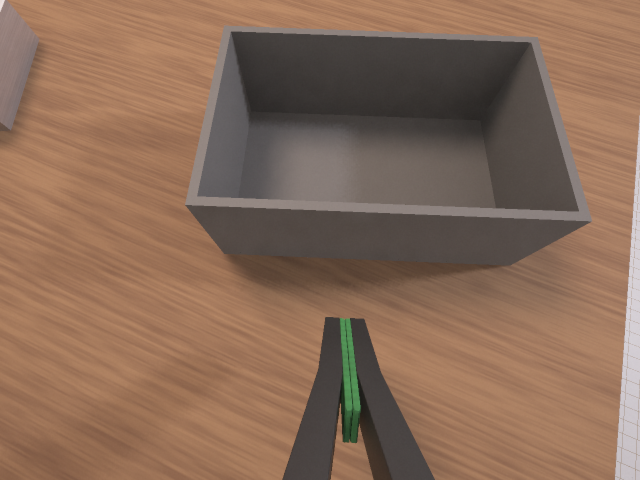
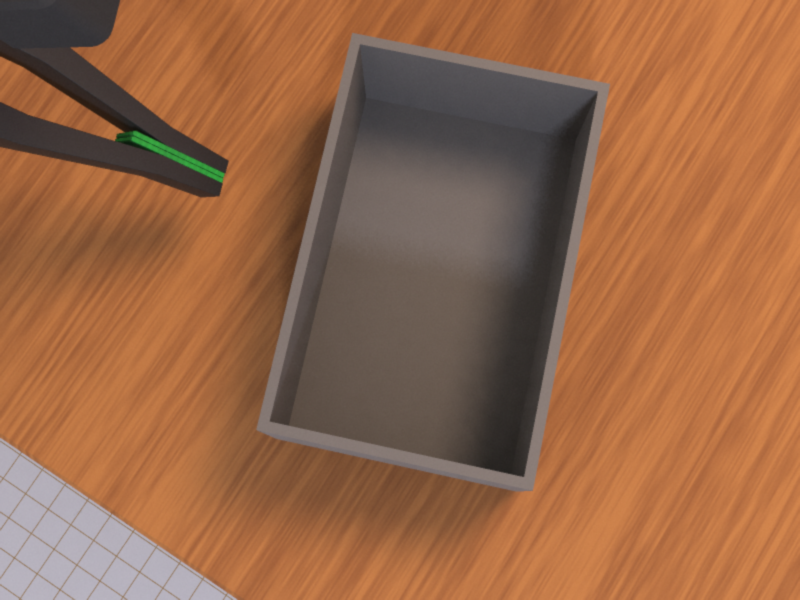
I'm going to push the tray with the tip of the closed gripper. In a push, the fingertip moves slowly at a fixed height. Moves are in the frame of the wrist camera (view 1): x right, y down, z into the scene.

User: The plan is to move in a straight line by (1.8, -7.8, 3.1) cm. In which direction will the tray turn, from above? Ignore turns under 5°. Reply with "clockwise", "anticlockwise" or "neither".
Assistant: neither
